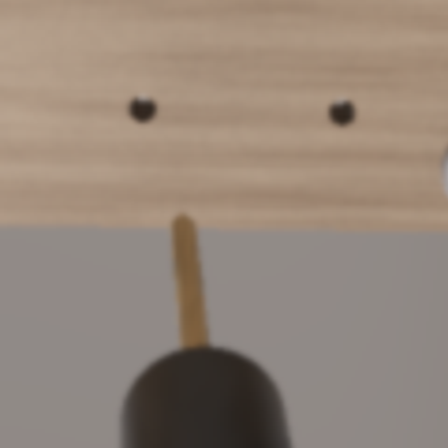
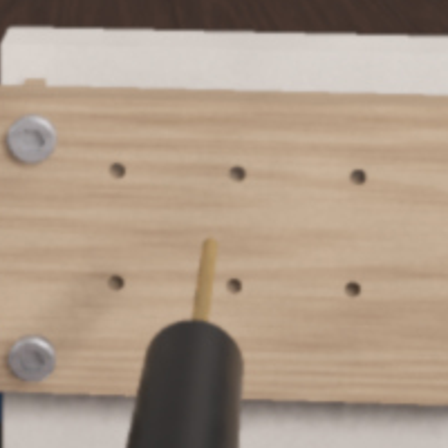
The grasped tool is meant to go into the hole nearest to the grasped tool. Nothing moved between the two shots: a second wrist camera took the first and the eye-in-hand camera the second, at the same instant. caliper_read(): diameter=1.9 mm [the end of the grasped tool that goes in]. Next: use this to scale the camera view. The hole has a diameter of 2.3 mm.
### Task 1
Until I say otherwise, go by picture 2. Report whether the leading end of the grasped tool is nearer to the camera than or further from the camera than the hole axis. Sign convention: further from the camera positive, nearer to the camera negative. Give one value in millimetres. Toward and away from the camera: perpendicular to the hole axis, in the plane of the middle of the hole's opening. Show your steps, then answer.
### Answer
Picture 2: leading end at [211, 237], hole at [237, 174]
Picture 1: leading end at [181, 214], hole at [142, 109]
Let g be the gap along the axis, d the offset away from picture 2's camera, and s the offset to the right in picture 2
s ≈ -3.7 mm
In picture 2 it looks 7.2 mm out along the axis: 0.31 g + 0.95 d + 0.03 s = 7.2
In picture 1 it looks 7.0 mm out along the axis: 0.3 g - 0.94 d + 0.19 s = 7.0
Solving: g = 24.6 mm, d = -0.3 mm
=> -0.3
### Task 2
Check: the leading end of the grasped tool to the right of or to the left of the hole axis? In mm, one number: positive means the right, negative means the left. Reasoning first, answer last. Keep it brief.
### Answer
Leading end at [211, 237], hole at [237, 174]
Gap along the axis ≈ 24.6 mm
Pushed straight in, it lands at [209, 172]
Its miss has a component of 27.9 px to the left
Scale that way ≈ 7.47 px/mm
Offset = 27.9 / 7.47 = 3.7 mm
=> -3.7
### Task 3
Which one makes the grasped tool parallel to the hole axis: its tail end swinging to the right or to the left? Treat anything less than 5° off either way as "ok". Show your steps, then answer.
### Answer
Leading end at [211, 237]
30 mm back along its center line: [196, 342]
If it were straight, that would be at [214, 344]
The difference has a component of 17.3 px to the left
At about 10.07 px/mm, that's 17.3 / 10.07 = 1.7 mm
Its tail end leans asin(1.7 / 30) = 3° that way, so its leading end points to the right
=> ok
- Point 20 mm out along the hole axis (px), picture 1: [131, 190]
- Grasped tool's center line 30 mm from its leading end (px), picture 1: [199, 386]
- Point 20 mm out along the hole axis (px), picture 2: [241, 225]
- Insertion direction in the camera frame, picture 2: [0.04, -0.22, 0.98]
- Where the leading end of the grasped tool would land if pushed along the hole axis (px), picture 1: [189, 111]
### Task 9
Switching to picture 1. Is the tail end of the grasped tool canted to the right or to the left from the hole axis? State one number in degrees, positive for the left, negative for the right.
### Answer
-3
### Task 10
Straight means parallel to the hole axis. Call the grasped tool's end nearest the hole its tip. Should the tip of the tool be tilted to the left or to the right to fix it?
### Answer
The tip should be tilted to the right.
